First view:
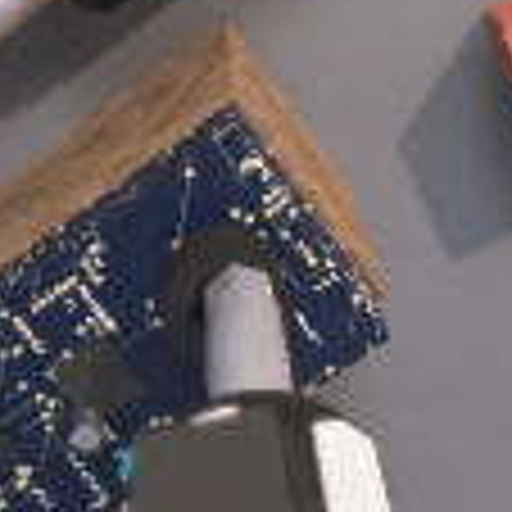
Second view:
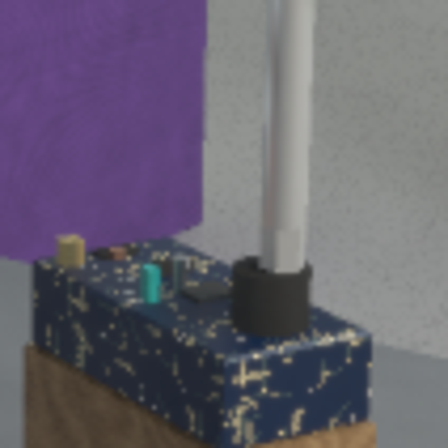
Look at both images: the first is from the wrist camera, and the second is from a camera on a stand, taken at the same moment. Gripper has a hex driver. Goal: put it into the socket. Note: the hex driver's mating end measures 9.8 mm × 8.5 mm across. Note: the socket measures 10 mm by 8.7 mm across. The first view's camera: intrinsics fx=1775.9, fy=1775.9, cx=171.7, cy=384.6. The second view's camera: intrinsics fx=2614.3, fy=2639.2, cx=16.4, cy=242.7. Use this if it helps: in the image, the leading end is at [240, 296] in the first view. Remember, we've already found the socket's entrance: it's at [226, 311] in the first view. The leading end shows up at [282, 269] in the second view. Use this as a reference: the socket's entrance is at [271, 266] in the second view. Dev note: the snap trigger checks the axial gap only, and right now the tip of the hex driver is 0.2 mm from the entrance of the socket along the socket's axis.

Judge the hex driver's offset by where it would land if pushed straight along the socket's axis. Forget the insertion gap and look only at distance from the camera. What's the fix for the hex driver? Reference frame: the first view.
Move it away from the camera.

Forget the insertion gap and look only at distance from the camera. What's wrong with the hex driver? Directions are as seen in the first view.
Too close to the camera.

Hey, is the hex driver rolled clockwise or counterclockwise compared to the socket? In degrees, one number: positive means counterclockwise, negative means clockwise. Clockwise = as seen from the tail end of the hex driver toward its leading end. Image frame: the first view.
-21

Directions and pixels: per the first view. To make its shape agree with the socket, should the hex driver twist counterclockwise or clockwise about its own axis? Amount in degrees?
counterclockwise, 21°

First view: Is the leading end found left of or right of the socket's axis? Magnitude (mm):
right, 2 mm

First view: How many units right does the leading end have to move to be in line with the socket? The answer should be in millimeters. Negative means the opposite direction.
-2
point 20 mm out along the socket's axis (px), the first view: [230, 363]
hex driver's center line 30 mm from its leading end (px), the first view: [248, 376]
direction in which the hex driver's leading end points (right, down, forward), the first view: [0.01, -0.36, 0.93]
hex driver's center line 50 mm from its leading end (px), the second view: [289, 34]
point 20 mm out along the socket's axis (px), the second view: [274, 174]
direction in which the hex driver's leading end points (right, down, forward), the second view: [0.00, 0.96, 0.29]
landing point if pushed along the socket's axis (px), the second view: [281, 269]
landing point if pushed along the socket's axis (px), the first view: [240, 296]

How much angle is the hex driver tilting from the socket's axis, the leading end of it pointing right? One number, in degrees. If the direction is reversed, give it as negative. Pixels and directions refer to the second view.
0
